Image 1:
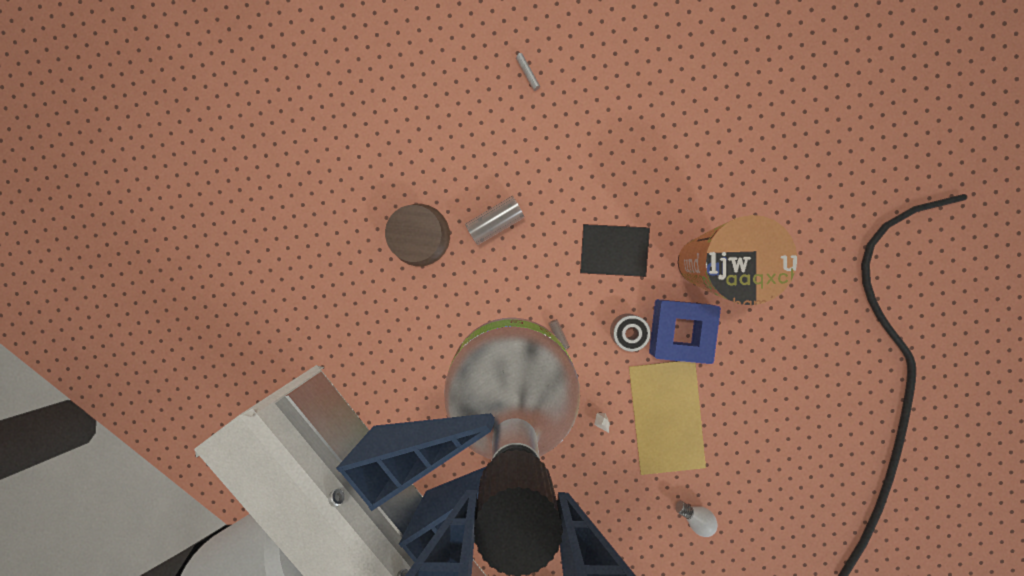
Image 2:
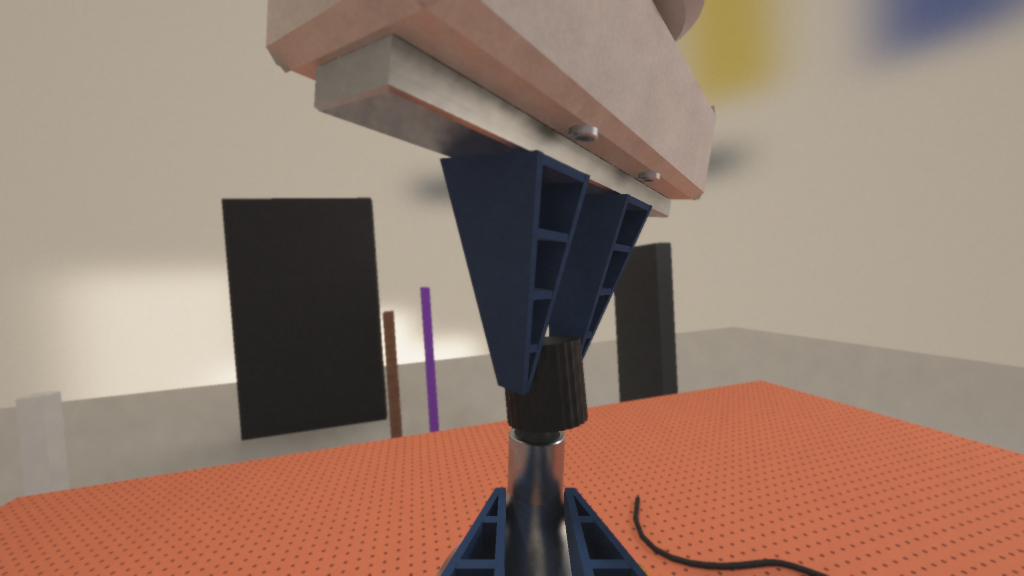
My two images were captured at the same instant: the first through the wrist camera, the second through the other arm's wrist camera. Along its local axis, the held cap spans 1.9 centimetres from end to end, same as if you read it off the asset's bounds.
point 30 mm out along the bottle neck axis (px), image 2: (541, 309)
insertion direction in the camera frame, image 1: [-0.02, -0.14, 0.99]
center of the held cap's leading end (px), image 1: (515, 486)
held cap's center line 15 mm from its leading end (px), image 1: (517, 521)
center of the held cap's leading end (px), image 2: (547, 418)
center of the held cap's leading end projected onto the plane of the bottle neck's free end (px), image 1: (515, 476)
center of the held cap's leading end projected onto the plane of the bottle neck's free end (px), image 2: (546, 435)
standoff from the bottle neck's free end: 4 mm
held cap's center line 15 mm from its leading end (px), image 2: (541, 355)
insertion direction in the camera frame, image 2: [-0.03, 1.00, 0.04]

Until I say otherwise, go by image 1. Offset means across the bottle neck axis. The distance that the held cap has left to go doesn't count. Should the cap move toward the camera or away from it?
toward

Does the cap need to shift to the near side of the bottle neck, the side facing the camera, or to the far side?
near

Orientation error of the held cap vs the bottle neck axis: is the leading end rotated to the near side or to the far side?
far side

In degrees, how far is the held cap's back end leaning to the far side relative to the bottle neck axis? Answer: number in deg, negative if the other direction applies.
-8

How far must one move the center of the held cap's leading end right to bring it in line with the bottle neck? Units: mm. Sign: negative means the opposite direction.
0

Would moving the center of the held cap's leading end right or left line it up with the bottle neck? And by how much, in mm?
0 mm
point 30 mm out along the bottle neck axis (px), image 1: (520, 561)
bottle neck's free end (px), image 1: (515, 466)
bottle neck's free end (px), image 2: (537, 432)
